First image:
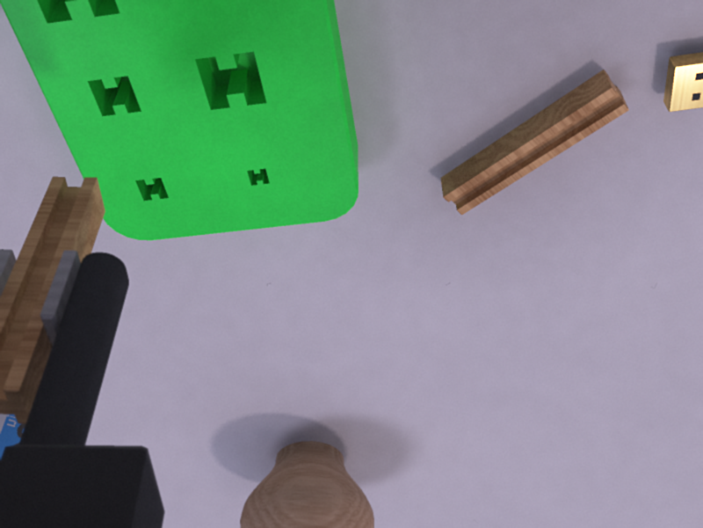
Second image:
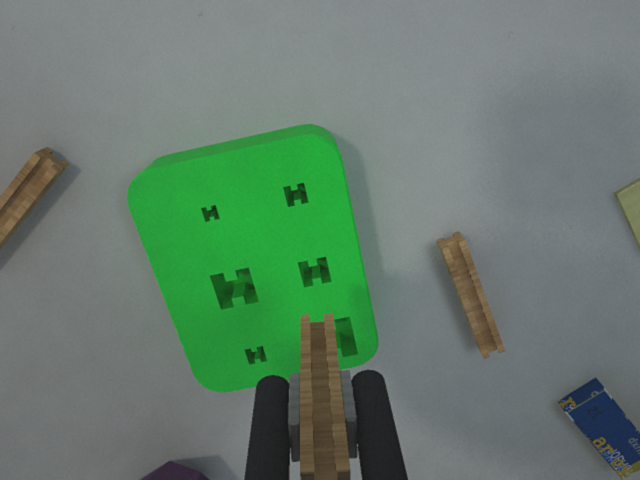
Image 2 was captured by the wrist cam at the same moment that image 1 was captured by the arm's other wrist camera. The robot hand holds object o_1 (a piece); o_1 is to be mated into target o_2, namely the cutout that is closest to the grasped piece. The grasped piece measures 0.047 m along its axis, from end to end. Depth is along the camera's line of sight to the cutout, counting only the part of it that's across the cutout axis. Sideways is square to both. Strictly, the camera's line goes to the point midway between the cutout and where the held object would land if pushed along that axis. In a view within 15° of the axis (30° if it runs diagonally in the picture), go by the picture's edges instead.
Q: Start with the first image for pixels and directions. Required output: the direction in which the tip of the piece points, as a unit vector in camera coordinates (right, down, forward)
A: [0.00, -0.69, 0.72]
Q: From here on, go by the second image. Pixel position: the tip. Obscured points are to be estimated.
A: (317, 327)
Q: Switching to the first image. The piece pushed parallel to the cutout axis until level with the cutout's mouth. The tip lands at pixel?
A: (115, 99)
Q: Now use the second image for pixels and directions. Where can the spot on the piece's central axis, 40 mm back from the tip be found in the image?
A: (324, 455)
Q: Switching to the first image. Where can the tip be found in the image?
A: (79, 193)
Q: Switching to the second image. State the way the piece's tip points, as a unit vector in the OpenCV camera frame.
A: [-0.03, -0.39, 0.92]
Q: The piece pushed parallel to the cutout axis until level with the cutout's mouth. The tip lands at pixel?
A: (314, 270)
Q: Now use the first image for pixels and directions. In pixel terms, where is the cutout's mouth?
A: (114, 96)
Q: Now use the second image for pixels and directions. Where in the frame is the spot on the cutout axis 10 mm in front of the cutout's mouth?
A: (315, 287)
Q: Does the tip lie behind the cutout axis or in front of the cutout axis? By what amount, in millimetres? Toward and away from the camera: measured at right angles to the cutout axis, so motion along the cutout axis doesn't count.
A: In front, 0.6 mm
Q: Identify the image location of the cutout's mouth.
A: (314, 272)
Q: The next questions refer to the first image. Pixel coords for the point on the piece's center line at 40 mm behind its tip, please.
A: (13, 367)
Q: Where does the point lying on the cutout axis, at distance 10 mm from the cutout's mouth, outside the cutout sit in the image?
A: (104, 123)
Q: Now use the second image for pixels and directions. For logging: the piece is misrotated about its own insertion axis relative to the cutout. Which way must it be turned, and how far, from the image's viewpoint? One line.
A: counterclockwise 10 degrees
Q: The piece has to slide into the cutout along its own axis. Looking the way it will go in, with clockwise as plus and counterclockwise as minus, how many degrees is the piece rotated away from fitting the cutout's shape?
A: +10°
